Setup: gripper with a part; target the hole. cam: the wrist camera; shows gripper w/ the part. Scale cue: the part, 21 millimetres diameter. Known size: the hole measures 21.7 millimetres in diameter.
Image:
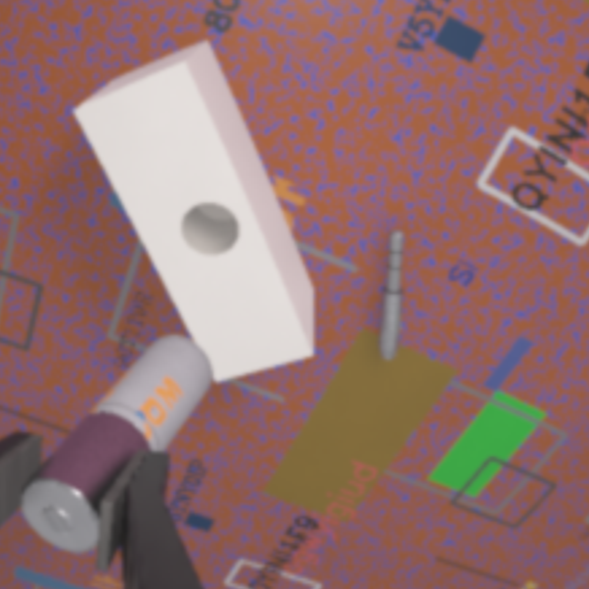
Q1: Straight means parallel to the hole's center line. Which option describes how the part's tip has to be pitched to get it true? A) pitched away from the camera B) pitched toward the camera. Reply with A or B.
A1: B
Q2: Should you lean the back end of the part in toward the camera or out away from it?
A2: away
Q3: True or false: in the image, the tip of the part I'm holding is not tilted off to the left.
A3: True
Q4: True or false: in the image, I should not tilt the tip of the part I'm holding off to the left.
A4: False
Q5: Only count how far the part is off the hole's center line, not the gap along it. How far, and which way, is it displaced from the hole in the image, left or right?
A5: 3.7 mm right
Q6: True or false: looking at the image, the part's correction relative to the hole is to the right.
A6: False
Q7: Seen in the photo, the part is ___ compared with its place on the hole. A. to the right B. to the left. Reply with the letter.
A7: A
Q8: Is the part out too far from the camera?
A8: Yes
